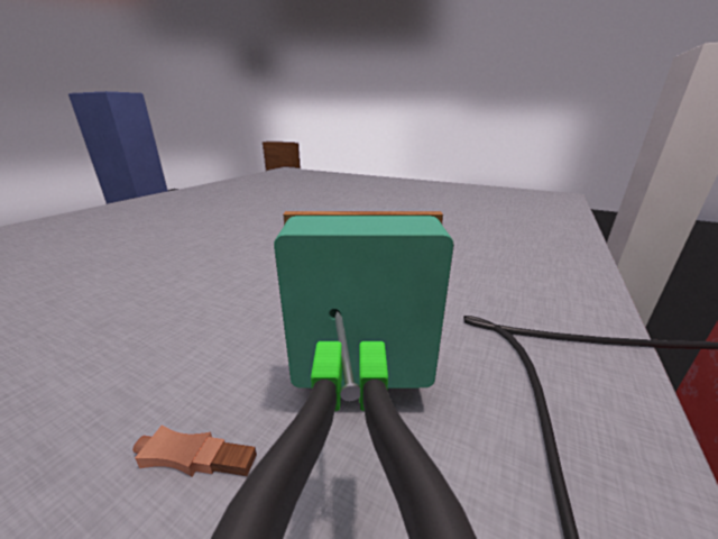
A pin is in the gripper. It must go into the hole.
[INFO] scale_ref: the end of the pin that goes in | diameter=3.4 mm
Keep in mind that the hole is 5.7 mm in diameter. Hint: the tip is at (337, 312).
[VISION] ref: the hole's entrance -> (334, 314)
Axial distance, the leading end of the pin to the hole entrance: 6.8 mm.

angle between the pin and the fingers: 9°
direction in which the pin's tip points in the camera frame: [-0.15, -0.45, 0.88]
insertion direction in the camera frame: [0.00, -0.44, 0.90]
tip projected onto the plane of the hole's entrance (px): (338, 304)
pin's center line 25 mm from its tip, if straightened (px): (333, 345)
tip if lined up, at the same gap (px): (333, 321)
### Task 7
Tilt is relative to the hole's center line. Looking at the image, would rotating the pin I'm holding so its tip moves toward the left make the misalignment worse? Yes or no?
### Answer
Yes
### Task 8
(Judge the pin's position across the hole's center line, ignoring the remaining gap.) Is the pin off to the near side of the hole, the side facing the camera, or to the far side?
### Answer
near
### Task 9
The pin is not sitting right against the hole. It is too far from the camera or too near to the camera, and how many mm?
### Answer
Too near to the camera, by 6 mm.
